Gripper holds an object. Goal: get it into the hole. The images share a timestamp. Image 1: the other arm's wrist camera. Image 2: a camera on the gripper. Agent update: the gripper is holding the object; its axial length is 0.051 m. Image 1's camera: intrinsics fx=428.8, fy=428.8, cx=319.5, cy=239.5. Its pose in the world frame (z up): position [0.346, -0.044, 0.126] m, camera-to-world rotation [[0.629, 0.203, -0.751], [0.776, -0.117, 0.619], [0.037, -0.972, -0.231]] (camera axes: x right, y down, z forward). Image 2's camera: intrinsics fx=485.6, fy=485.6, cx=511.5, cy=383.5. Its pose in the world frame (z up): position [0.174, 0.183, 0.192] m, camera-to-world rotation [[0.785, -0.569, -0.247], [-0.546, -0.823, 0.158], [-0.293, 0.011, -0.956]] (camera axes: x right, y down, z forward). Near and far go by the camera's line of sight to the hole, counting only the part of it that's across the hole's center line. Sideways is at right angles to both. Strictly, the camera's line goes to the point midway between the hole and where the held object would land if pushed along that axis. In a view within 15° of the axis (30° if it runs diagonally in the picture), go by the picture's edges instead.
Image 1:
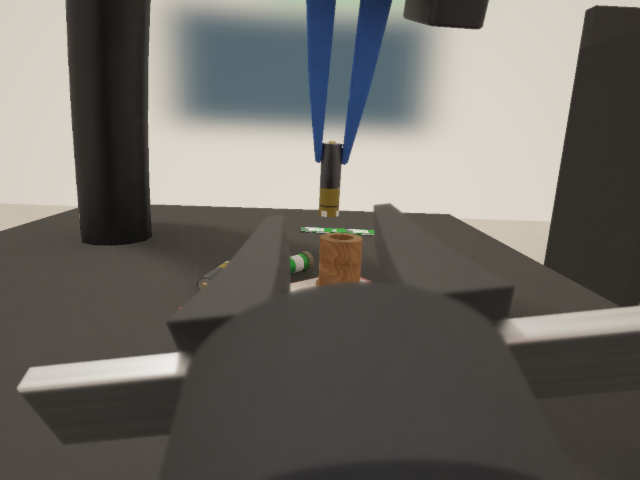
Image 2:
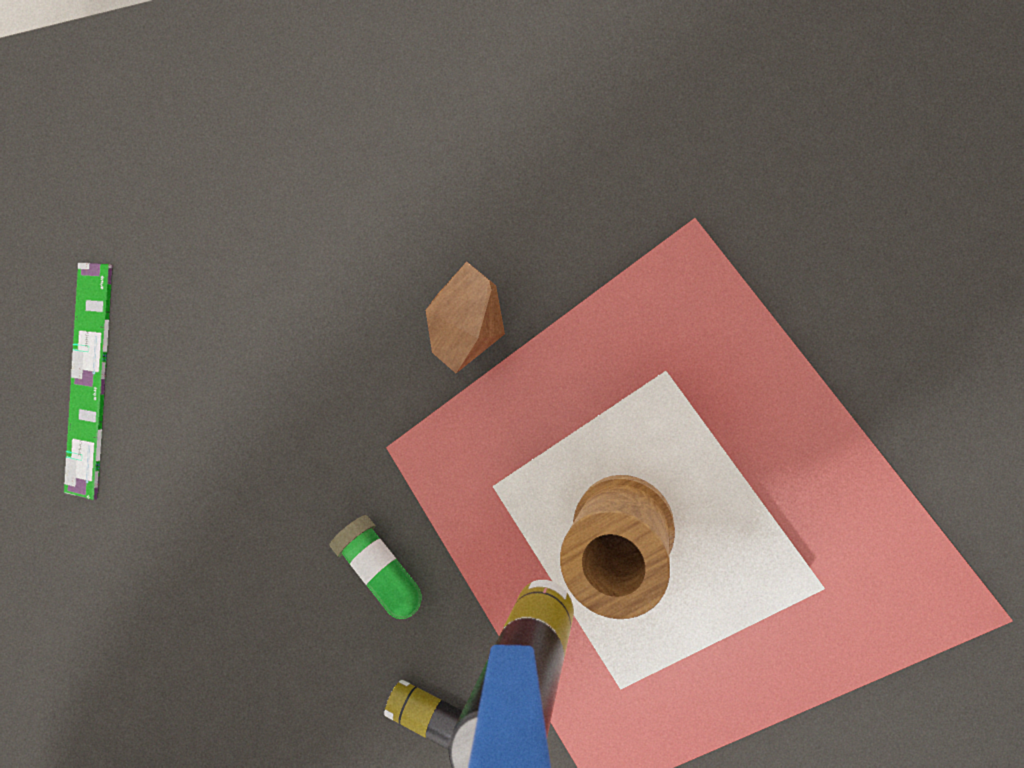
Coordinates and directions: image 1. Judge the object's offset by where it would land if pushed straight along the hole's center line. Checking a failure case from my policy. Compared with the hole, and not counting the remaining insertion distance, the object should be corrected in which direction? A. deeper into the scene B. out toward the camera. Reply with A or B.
B
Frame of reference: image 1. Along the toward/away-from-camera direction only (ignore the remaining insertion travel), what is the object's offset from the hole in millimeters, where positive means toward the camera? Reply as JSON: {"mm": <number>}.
{"mm": -14.5}
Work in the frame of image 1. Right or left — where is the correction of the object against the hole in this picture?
Right
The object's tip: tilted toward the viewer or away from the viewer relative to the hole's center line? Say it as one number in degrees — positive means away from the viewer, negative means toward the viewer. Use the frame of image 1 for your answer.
+4
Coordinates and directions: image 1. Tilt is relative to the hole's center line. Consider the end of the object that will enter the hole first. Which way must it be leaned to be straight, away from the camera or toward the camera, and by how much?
Toward the camera, 4°
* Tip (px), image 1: (328, 215)
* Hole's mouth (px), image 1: (341, 237)
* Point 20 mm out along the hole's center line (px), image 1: (342, 208)
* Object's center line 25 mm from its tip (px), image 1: (330, 180)
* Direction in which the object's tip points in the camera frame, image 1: [-0.04, 0.95, 0.30]
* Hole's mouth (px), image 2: (613, 565)
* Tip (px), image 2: (545, 607)
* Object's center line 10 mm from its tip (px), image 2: (538, 627)
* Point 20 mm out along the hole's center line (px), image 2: (604, 598)
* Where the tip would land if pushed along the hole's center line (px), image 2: (555, 587)
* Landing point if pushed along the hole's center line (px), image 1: (327, 232)
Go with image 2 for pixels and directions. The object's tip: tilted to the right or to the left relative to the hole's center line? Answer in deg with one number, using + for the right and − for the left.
-4
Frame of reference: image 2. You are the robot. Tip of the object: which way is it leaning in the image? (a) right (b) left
b
